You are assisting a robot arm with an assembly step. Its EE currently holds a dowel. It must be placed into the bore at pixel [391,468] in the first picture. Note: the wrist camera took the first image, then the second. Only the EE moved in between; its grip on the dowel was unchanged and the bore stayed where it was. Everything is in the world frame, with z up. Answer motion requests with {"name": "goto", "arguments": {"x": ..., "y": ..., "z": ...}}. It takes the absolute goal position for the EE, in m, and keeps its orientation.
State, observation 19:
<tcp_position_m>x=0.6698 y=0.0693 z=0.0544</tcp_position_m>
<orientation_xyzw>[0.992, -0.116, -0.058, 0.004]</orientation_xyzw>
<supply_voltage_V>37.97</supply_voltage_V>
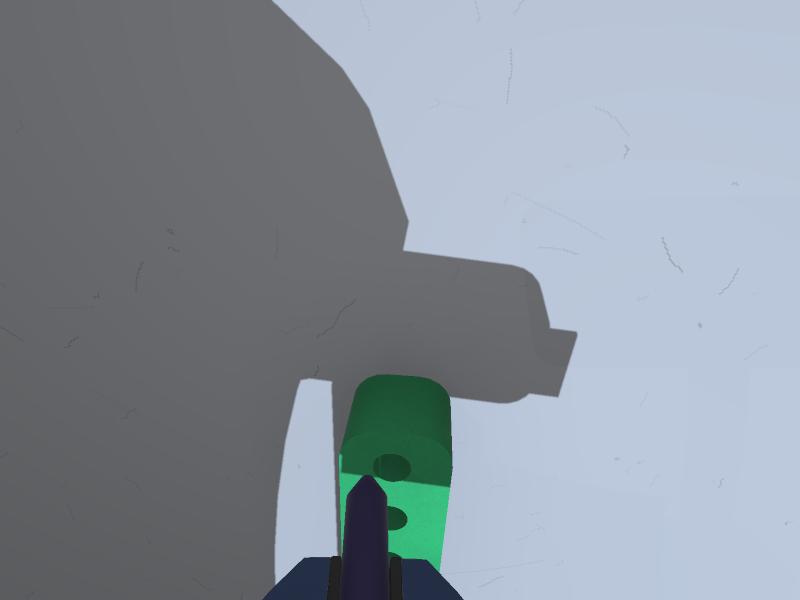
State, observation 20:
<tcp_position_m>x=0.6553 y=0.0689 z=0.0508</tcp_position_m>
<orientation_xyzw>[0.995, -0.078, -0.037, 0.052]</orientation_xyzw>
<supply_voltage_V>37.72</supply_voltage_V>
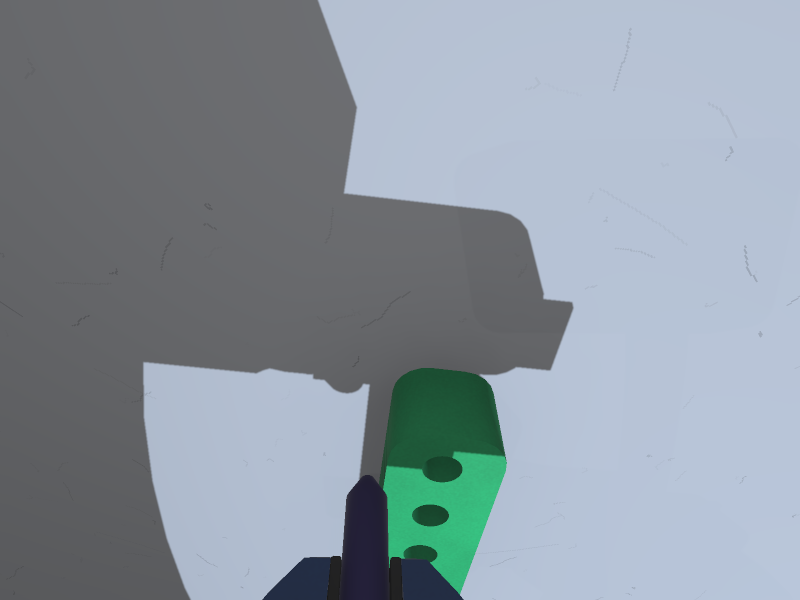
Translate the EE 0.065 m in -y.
{"name": "goto", "arguments": {"x": 0.6553, "y": 0.0039, "z": 0.0508}}
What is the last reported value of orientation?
[0.995, -0.078, -0.037, 0.052]
